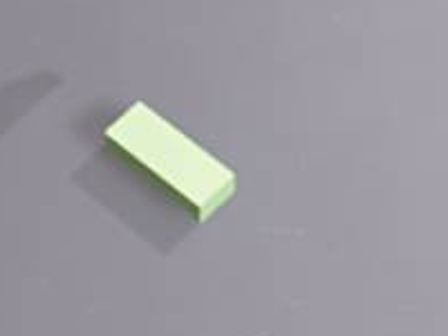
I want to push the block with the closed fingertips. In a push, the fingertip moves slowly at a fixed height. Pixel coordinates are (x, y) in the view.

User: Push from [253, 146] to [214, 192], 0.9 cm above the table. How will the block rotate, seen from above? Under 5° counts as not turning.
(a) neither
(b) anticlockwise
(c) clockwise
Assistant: c
